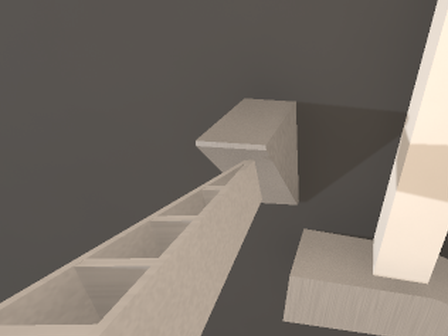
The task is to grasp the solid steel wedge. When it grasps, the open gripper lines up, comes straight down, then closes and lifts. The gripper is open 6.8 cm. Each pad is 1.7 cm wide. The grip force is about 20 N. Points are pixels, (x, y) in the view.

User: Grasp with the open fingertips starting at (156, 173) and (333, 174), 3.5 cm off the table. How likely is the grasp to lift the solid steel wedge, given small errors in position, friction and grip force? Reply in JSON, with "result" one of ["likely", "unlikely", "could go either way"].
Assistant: {"result": "could go either way"}
